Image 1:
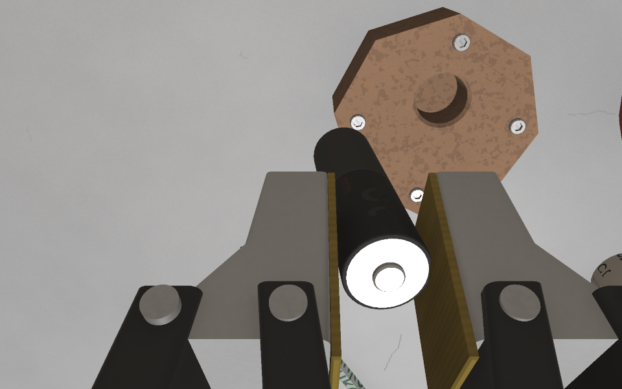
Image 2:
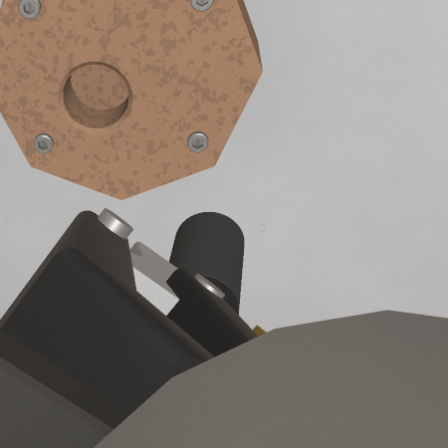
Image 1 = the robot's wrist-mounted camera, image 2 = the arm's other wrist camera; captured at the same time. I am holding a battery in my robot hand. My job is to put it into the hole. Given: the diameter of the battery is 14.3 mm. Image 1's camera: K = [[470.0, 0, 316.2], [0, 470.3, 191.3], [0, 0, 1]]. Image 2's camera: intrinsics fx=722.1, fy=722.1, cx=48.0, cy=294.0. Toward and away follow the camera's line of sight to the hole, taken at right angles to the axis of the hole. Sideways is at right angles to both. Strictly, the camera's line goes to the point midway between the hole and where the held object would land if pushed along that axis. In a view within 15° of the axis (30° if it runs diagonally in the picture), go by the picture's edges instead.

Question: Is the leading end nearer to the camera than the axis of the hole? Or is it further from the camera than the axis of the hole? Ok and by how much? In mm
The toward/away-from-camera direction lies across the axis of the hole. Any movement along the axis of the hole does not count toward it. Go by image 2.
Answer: further, 13.1 mm

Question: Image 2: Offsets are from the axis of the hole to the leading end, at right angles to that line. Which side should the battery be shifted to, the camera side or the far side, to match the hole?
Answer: The camera side, 13.1 mm.

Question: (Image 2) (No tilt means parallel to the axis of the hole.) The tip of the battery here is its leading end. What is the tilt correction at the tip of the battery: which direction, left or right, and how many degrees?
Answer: Left, 5°

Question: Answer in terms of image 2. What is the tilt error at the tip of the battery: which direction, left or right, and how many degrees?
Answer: Right, 5°
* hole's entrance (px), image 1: (442, 99)
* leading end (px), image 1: (342, 154)
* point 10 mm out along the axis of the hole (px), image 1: (450, 108)
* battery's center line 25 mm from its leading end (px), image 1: (359, 200)
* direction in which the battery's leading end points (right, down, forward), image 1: [-0.09, -0.44, 0.89]
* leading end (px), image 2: (209, 241)
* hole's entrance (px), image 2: (94, 98)
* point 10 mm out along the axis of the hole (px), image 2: (89, 114)
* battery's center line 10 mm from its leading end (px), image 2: (205, 265)
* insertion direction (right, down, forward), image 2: [0.18, -0.59, 0.79]
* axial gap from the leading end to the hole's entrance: 36.0 mm
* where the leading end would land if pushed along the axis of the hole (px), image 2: (210, 165)
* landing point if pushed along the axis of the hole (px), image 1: (336, 112)

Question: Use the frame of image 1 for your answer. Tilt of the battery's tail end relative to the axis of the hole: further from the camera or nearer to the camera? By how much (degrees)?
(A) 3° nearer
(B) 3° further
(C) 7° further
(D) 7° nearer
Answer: B

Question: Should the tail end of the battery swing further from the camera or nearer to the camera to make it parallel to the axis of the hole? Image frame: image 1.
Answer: nearer
